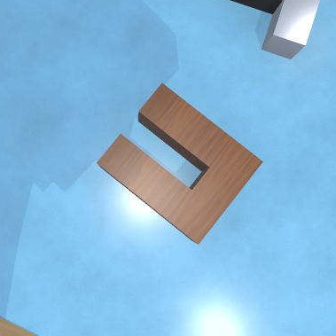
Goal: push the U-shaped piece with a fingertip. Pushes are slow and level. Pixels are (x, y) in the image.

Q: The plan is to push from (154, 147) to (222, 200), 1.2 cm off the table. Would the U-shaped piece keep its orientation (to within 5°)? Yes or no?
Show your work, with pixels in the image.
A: In the image, it goes mostly right.
The center of mass is at (180, 167).
The push's line passes through the center of mass.
Pushing right, through the center of mass, slides it with almost no turn.
Answer: Yes
